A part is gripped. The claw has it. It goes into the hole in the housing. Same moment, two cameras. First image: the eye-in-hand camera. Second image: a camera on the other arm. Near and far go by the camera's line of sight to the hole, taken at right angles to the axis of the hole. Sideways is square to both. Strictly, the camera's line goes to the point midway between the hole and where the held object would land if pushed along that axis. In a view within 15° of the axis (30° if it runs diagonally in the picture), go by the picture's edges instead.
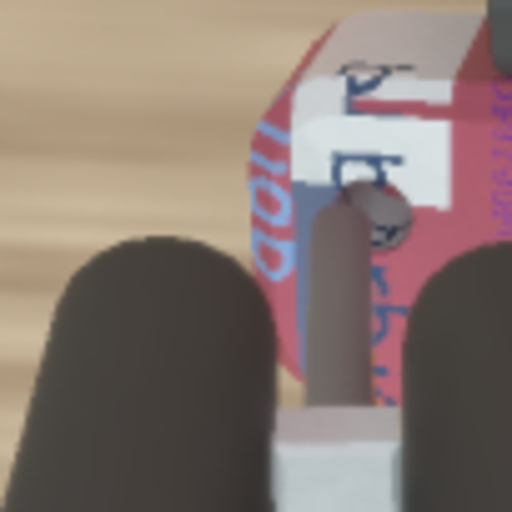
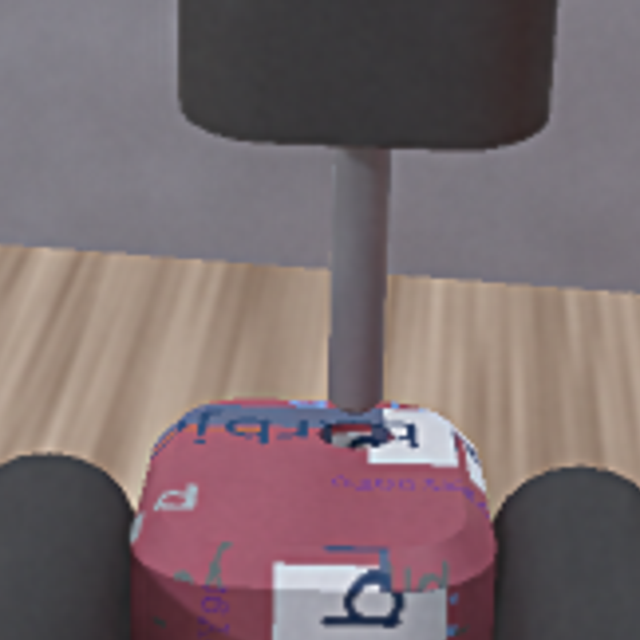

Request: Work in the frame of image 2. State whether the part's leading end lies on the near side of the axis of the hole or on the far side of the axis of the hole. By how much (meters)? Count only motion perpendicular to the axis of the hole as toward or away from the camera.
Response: far side, 0.002 m
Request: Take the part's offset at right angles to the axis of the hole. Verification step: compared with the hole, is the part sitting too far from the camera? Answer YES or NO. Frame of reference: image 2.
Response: YES
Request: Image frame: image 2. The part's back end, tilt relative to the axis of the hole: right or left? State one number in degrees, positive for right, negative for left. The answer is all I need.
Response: 0
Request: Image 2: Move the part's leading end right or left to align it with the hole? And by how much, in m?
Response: 0.000 m
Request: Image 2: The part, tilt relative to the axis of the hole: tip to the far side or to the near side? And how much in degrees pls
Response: far side, 12°
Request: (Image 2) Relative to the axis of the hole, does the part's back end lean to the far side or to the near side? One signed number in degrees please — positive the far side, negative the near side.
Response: -12
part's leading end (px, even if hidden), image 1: (341, 226)
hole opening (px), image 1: (372, 215)
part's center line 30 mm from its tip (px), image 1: (338, 450)
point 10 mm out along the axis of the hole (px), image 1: (340, 278)
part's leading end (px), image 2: (354, 404)
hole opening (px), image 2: (356, 434)
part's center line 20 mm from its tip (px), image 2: (362, 163)
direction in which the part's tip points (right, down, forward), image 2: [-0.01, 0.92, 0.40]
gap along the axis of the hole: 0.002 m
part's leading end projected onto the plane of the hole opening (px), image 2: (354, 425)
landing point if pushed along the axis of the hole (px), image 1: (346, 215)
